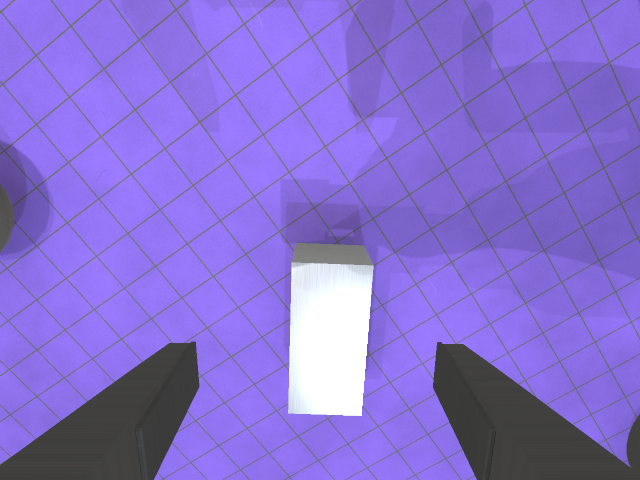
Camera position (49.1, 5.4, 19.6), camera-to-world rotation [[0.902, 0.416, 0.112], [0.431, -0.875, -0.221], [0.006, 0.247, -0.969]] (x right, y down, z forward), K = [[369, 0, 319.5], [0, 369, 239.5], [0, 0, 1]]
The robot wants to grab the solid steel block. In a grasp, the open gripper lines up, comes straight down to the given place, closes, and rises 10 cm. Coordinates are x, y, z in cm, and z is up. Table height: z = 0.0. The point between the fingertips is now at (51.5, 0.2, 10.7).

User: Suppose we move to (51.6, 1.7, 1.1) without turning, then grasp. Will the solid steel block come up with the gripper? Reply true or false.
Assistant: false

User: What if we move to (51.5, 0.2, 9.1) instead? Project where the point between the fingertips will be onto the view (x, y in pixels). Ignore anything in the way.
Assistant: (316, 336)

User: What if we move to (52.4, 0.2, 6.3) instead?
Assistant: (336, 308)

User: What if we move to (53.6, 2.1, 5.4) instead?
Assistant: (383, 271)
